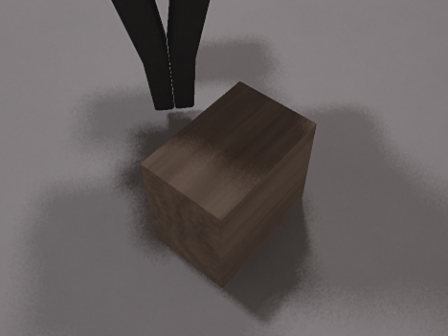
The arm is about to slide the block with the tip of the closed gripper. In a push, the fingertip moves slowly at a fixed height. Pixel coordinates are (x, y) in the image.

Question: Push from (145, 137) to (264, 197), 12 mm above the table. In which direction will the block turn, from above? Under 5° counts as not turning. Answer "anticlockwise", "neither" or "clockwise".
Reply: clockwise
